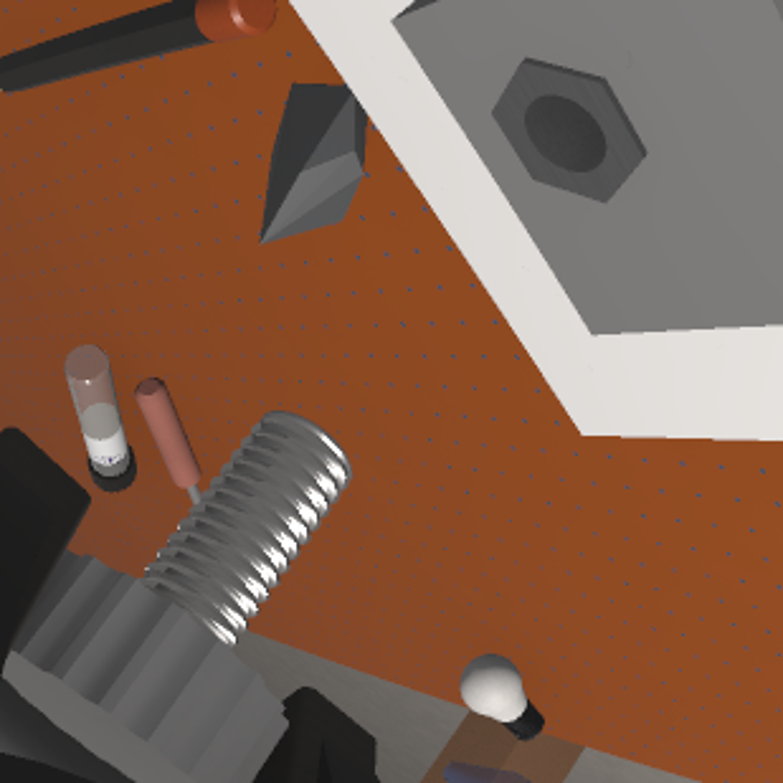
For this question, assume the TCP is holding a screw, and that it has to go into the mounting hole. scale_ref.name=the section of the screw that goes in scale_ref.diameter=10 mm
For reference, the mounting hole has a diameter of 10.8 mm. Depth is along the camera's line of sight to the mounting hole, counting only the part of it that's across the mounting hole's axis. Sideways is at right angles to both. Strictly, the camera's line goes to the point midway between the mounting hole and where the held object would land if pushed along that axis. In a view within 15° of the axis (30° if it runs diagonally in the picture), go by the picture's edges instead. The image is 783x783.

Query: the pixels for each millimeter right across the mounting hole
8.7
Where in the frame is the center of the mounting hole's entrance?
(564, 134)
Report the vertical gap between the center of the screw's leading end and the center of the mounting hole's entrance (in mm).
51.1
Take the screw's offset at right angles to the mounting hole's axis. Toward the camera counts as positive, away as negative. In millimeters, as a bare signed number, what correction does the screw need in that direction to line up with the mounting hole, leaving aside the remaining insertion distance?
-3.3
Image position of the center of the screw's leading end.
(307, 446)
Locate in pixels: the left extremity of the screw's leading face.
(264, 414)
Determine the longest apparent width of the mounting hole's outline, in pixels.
93
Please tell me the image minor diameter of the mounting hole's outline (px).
63
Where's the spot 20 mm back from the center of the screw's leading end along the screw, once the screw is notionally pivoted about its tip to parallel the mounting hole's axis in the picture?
(164, 618)
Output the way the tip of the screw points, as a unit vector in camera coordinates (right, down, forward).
[0.48, -0.71, 0.51]
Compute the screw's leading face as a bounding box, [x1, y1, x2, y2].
[262, 408, 353, 483]
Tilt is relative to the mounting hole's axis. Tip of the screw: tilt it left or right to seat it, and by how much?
Right by 3°
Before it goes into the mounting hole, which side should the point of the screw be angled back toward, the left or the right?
It should be angled back toward the right.
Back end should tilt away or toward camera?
away
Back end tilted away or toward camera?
toward
